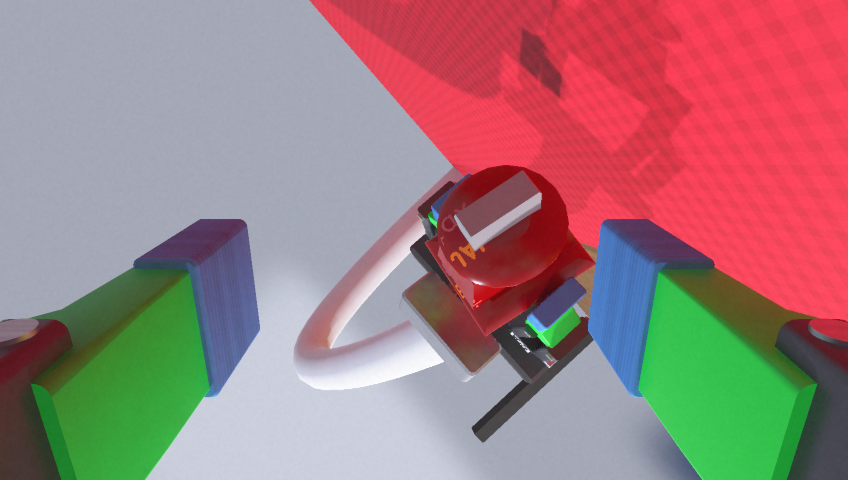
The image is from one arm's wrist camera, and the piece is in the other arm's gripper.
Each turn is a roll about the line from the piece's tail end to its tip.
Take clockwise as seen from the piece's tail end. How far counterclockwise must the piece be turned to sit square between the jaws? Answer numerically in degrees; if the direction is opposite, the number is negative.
-9
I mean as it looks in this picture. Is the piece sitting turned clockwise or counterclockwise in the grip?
clockwise
